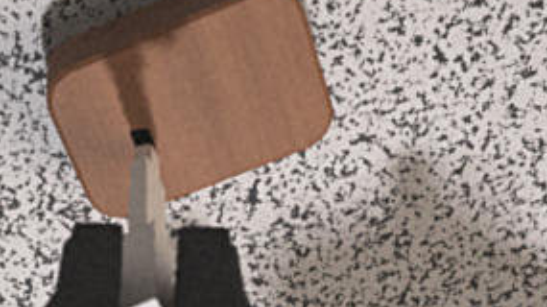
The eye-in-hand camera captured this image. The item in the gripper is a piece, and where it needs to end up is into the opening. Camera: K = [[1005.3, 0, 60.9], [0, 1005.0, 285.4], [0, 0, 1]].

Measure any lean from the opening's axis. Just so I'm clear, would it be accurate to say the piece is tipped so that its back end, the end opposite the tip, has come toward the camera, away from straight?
Yes

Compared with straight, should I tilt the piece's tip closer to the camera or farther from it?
Closer to the camera.

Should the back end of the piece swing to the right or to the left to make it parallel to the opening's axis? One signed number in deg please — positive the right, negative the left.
5

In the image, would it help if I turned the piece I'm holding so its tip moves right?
No

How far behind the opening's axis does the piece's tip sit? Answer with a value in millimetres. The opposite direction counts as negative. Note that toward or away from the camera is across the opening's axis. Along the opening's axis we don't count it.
3.0

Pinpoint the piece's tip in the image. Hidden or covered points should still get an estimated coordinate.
x=147, y=155

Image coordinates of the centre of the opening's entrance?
x=143, y=141

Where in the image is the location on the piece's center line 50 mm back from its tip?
x=147, y=259

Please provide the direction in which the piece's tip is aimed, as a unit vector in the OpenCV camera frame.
[0.08, -0.47, 0.88]

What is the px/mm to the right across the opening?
4.7

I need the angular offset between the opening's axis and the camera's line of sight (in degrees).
21 degrees

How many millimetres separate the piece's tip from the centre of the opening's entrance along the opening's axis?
1.0 mm

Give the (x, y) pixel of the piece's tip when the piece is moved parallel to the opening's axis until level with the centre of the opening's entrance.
x=147, y=153
